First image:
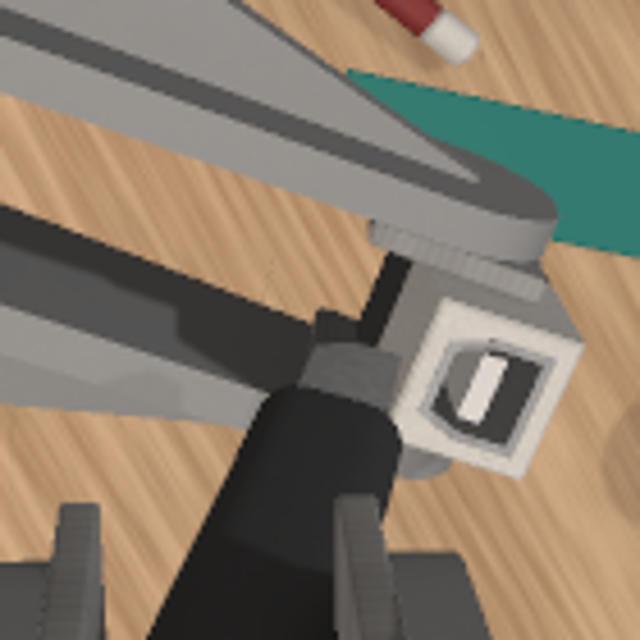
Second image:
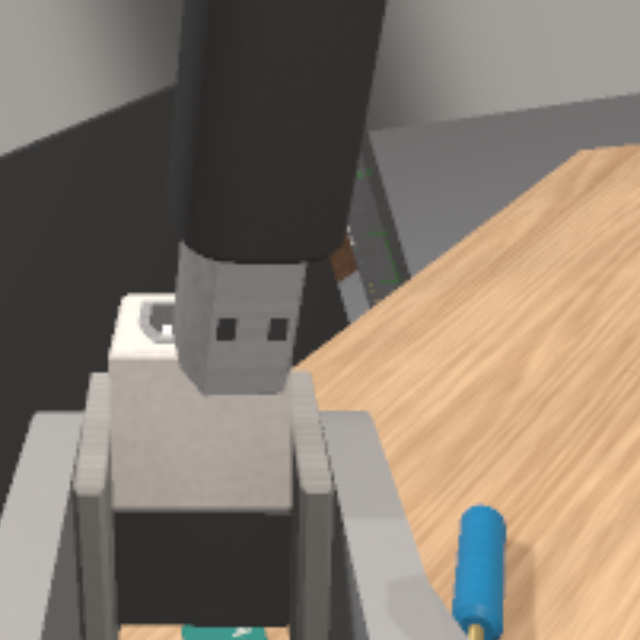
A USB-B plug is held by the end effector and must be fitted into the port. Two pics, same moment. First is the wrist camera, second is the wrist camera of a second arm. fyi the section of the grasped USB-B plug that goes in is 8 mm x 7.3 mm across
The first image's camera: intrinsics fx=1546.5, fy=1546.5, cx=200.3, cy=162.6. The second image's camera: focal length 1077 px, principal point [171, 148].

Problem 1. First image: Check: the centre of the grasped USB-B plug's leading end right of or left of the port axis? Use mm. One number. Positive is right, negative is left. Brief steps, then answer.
Tip at [351, 384], port at [483, 393]
Gap along the axis ≈ 1.2 mm
Pushed straight in, it lands at [350, 377]
Its miss has a component of 123.1 px left
Scale that way ≈ 11.61 px/mm
Offset = 123.1 / 11.61 = 10.6 mm
=> -10.6
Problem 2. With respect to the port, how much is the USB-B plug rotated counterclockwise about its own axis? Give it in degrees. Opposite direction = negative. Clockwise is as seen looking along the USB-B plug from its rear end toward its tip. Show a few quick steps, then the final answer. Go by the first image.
Across its tip, its midline runs from [310, 372] to [393, 395]
Matched to the port, that would run from [312, 366] to [391, 401]
So it's rolled about 10° counterclockwise
=> 10
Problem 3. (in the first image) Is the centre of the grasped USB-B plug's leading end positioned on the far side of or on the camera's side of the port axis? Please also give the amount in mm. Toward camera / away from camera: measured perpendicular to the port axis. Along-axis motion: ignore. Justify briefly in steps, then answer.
The first image: tip at [351, 384], port at [483, 393]
The second image: tip at [233, 363], port at [200, 321]
Let g be the gap along the axis, d the offset away from the first image's camera, and s the offset to the right in the first image
s ≈ -10.6 mm
In the first image it looks -4.6 mm out along the axis: 0.48 g + 0.88 d + 0.07 s = -4.6
In the second image it looks -3.0 mm out along the axis: 0.93 g + 0.22 d + 0.29 s = -3.0
Solving: g = 1.3 mm, d = -5.1 mm
=> 5.1 mm to the camera's side
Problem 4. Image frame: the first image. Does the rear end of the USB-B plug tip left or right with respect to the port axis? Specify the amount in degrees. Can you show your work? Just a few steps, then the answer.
Tip at [351, 384]
30 mm back along its center line: [275, 580]
If it were straight, that would be at [396, 583]
The difference has a component of 114.5 px left
At about 14.75 px/mm, that's 114.5 / 14.75 = 7.8 mm
Its rear end leans asin(7.8 / 30) = 15° that way, so its tip points right
=> 15° left
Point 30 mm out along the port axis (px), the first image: [563, 592]
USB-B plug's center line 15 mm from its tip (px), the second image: [257, 180]
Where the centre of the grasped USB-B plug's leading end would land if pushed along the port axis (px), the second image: [233, 379]
